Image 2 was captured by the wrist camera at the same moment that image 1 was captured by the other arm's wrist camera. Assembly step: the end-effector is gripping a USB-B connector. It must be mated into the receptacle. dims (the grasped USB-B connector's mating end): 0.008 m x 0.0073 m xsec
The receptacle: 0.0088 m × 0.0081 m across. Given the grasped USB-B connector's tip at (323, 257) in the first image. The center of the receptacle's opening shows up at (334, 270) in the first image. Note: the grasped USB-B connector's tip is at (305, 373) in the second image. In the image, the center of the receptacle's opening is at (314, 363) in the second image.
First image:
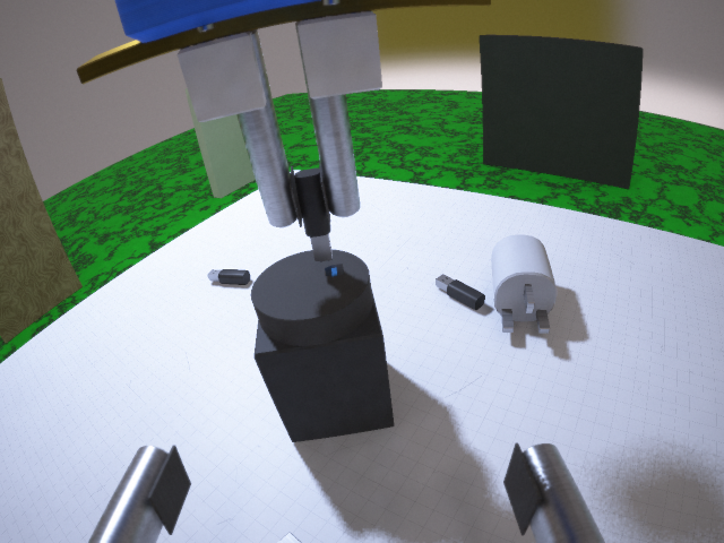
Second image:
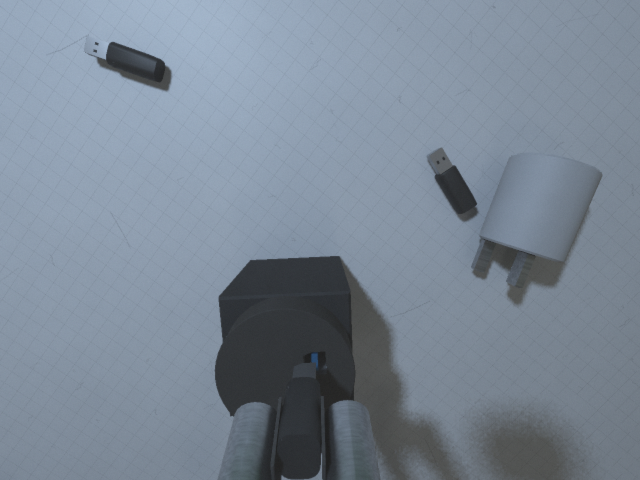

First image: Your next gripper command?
Swing the USB-B connector's back end 3.9° towards the camera, pivoting on its tip. Shift the USB-B connector 3.1 mm right and 0.6 mm towards the camera. Then slide it straight in.
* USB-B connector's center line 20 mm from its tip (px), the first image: (315, 212)
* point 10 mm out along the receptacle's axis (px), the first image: (330, 250)
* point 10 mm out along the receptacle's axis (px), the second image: (314, 379)
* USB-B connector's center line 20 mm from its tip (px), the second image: (302, 410)
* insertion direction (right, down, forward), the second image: [-0.01, -0.16, 0.99]
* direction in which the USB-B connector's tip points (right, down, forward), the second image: [0.00, -0.09, 1.00]
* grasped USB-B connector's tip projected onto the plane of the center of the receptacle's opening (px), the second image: (305, 362)
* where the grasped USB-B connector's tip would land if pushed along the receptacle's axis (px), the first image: (326, 271)
